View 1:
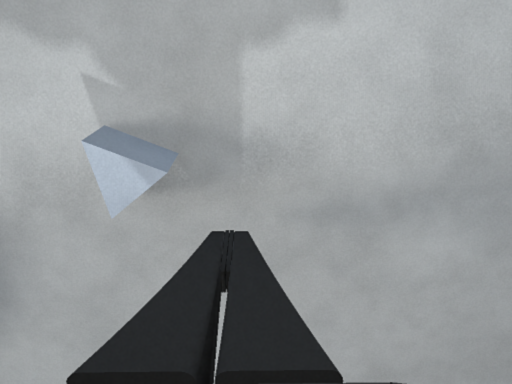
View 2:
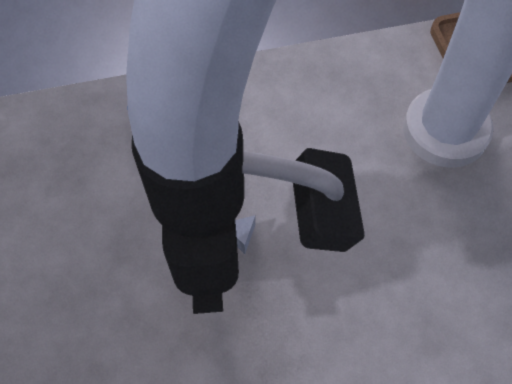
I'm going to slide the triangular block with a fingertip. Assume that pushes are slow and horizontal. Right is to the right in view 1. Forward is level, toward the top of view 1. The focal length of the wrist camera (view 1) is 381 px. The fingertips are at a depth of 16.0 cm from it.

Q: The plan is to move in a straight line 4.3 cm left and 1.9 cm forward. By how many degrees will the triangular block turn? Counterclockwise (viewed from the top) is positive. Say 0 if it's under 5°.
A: -37

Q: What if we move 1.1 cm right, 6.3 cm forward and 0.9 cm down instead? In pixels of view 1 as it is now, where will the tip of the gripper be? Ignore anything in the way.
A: (255, 81)

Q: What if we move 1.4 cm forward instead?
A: (229, 210)

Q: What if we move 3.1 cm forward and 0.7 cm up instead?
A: (226, 176)

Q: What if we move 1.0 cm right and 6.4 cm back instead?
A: (254, 353)
